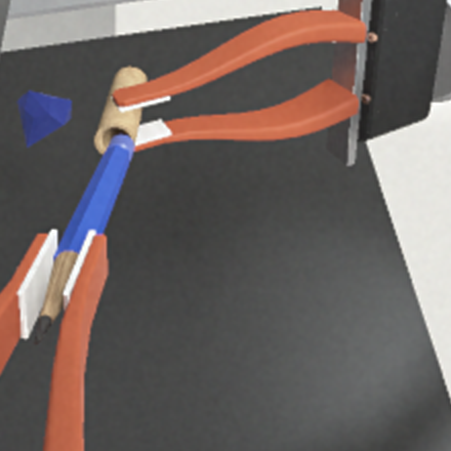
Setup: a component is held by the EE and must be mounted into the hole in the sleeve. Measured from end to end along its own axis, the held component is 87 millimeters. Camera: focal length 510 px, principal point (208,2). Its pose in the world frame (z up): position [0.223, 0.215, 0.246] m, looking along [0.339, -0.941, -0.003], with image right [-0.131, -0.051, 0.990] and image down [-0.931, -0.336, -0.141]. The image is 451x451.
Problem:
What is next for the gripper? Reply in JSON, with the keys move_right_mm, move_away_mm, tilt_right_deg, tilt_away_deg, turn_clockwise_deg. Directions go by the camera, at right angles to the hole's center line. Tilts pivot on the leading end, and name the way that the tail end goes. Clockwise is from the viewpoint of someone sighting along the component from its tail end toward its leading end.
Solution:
{"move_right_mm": -3.0, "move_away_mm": 4.0, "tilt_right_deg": 5, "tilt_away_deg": 7, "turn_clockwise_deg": 0}
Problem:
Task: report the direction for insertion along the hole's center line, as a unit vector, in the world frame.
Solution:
[0.63, -0.78, 0.02]
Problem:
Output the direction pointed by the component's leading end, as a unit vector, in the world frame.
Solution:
[0.50, -0.86, 0.06]
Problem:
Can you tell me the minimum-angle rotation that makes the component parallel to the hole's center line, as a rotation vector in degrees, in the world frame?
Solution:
[2, 2, 9]
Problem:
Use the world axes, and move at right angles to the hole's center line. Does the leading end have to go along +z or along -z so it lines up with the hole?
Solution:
-z
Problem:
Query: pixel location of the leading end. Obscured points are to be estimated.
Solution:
(122,145)
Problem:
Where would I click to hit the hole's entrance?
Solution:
(115,141)
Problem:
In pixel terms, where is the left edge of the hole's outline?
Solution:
(101,138)
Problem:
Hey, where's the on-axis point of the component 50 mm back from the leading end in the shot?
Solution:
(85,229)
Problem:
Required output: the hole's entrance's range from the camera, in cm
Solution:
20.7 cm
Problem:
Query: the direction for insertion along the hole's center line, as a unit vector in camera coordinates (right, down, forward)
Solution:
[-0.02, -0.32, 0.95]
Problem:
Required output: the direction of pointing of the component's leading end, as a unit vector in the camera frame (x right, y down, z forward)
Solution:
[0.03, -0.18, 0.98]
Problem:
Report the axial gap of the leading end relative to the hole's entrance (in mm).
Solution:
7 mm
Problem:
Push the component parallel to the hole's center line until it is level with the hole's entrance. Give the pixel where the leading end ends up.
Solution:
(125,134)
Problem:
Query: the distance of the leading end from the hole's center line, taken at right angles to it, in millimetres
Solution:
5 mm
